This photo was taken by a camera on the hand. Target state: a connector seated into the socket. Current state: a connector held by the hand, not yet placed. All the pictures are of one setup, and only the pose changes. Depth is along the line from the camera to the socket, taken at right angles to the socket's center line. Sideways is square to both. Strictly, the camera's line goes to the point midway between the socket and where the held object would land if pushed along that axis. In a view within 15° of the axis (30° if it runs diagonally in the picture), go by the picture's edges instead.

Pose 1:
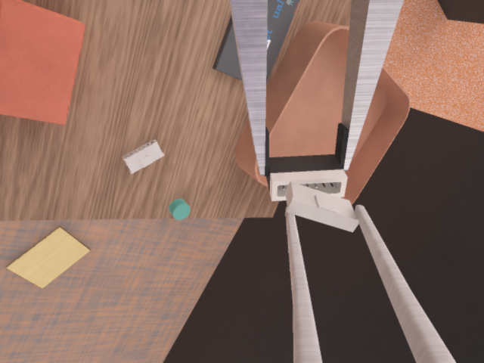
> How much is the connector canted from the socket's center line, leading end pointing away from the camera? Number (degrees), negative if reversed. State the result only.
4
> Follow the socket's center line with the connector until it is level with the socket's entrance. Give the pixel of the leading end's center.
[313, 187]

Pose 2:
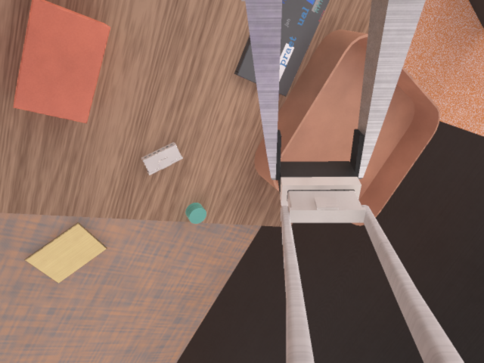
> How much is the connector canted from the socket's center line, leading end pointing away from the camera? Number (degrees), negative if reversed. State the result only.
0
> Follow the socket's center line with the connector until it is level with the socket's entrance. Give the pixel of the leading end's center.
[320, 195]

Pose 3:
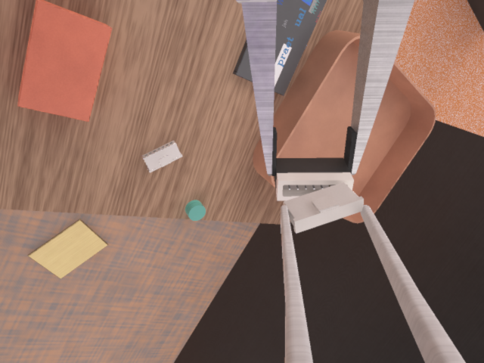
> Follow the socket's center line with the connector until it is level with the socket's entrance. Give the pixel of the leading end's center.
[311, 188]

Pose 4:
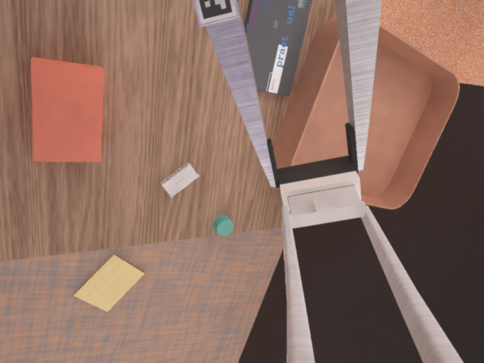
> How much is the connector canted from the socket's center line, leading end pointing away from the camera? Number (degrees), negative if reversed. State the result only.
0
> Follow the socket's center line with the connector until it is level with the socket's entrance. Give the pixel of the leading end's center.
[321, 196]
